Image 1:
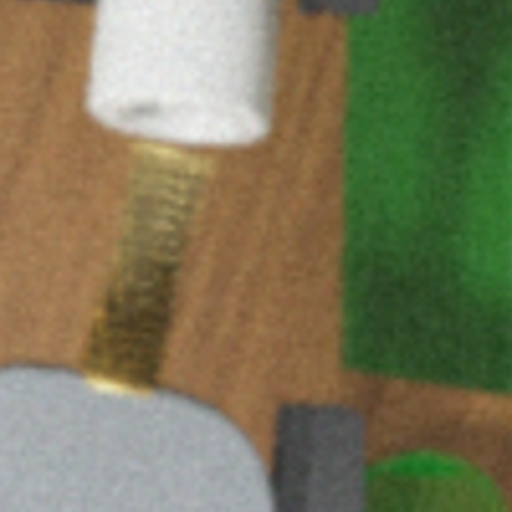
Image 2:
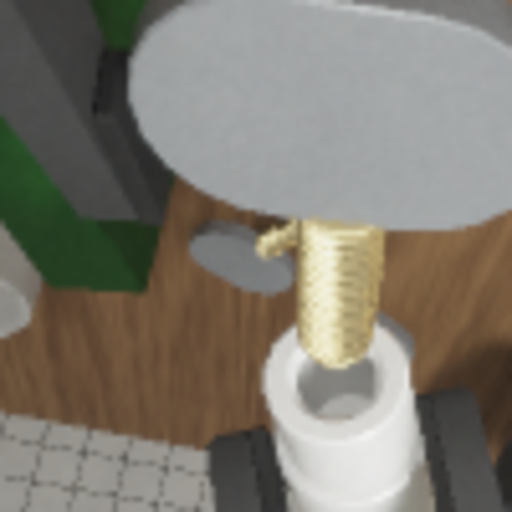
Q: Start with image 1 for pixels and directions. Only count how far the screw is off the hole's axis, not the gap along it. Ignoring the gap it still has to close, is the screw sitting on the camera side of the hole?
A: No
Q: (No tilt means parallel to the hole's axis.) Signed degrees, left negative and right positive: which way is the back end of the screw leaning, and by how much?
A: -8°
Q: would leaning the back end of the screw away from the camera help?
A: no
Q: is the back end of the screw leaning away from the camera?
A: yes
